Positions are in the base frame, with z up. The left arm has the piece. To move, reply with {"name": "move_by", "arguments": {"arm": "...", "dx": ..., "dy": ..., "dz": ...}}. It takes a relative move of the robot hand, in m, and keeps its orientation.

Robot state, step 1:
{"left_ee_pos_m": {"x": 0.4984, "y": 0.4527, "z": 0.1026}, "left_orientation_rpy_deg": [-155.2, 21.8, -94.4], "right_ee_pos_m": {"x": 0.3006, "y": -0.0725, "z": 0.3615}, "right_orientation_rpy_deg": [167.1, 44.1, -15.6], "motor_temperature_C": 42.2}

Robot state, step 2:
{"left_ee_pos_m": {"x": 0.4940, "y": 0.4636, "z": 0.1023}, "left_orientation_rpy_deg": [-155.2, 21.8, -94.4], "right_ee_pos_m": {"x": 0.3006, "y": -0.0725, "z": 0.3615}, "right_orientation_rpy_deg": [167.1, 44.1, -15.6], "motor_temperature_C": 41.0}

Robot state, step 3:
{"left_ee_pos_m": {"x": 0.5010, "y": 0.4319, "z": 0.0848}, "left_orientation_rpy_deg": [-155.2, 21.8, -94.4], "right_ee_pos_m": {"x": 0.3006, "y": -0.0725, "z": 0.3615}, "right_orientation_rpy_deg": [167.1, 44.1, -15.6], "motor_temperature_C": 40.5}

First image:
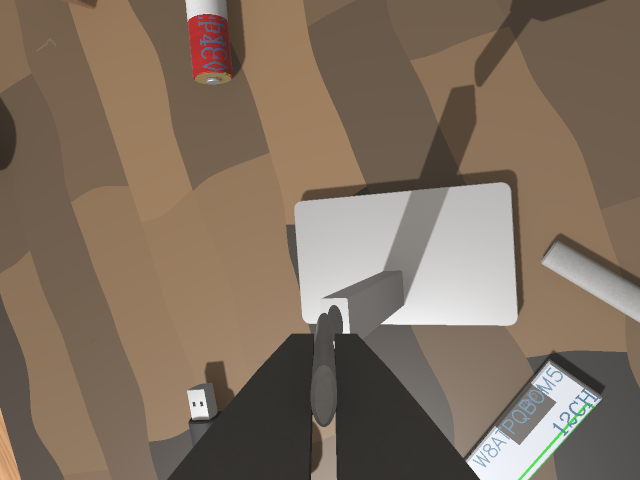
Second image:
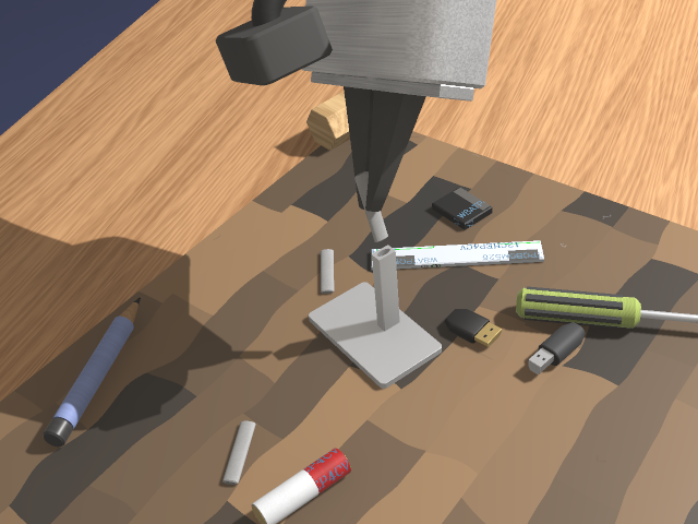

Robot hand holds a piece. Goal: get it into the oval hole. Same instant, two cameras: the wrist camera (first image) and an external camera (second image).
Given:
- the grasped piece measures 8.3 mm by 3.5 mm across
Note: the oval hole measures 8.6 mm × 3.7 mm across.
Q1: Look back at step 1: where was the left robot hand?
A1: {"x": 0.4984, "y": 0.4527, "z": 0.1026}
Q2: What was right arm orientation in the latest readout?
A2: [167.1, 44.1, -15.6]
